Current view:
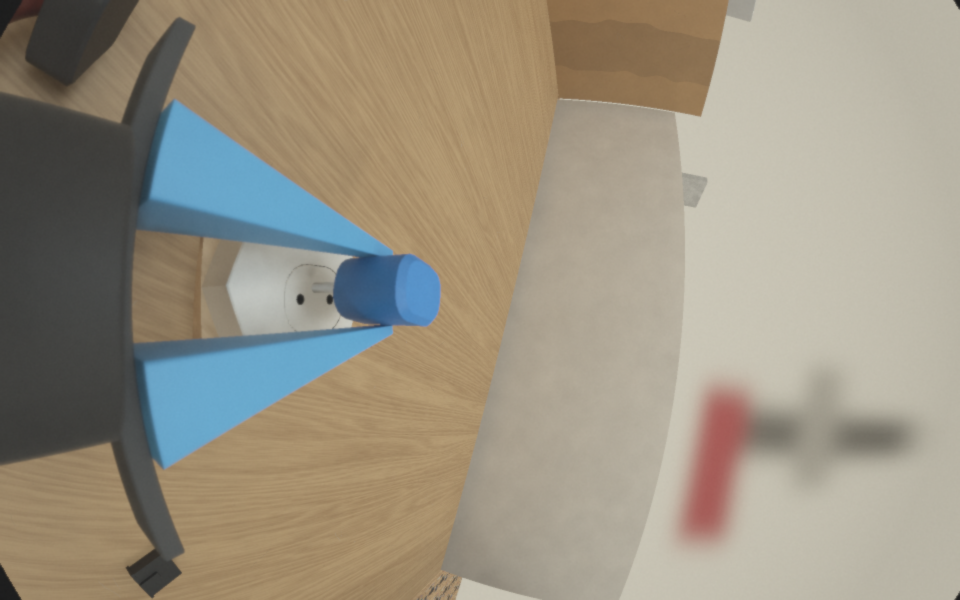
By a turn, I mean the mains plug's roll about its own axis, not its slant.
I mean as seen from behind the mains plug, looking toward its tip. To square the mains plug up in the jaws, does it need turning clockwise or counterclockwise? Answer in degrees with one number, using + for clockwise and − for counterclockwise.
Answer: -12
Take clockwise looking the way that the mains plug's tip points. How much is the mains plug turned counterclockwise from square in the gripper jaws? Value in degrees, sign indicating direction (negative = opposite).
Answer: -12
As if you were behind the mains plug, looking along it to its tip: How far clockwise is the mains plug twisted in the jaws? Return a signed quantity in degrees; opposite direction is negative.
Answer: 12
